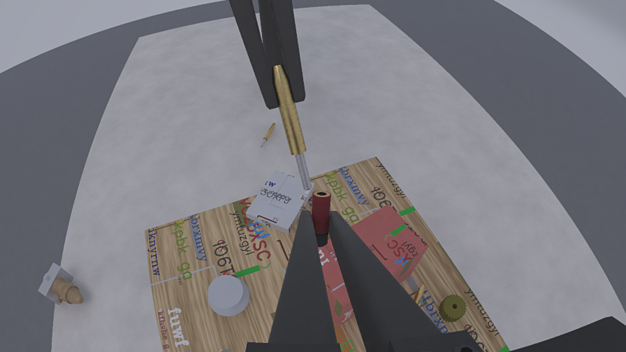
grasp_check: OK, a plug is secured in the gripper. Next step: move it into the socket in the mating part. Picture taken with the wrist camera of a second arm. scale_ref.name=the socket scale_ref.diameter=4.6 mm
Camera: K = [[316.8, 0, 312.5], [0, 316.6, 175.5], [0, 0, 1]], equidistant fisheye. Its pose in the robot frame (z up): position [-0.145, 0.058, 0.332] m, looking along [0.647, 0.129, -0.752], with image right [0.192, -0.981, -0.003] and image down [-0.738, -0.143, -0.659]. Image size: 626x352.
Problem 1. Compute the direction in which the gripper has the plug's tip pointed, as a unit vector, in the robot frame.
[-0.42, -0.31, -0.85]

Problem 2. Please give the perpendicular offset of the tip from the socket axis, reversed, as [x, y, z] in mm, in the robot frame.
[3.1, -6.1, -1.5]

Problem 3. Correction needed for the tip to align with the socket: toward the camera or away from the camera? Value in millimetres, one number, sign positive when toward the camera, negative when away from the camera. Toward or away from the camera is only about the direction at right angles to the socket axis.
-2.5

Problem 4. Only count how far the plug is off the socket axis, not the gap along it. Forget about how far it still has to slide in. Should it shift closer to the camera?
No

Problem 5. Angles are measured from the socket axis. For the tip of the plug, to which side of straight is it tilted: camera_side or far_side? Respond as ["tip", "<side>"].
["tip", "far_side"]

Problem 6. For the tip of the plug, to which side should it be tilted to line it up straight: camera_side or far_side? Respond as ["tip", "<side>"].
["tip", "camera_side"]

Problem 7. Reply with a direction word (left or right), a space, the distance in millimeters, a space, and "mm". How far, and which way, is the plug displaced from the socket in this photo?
left 6.5 mm

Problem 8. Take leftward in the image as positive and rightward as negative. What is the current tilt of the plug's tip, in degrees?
-15.6°
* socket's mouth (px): (321, 193)
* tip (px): (308, 189)
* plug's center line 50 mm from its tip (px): (280, 81)
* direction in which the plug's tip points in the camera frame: [0.23, 0.92, 0.33]
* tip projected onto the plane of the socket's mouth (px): (307, 195)
